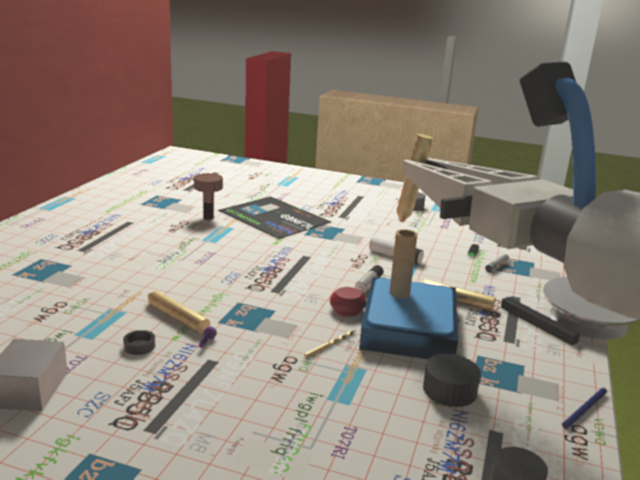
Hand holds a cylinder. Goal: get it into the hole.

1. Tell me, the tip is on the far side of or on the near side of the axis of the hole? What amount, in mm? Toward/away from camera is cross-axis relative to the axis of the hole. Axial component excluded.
Unclear from this view: probably between 1.0 mm to the far side and 12.0 mm to the far side. A closer look or another angle would help.

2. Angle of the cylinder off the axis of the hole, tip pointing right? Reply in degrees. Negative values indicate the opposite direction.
-9

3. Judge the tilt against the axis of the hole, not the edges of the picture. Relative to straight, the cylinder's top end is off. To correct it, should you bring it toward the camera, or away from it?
toward
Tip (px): [401, 222]
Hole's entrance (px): [406, 233]
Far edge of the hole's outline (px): [407, 230]
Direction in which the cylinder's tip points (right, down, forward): [-0.22, 0.92, 0.31]
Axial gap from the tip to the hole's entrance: 7.7 mm
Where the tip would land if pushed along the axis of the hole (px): [400, 229]
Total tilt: 11°
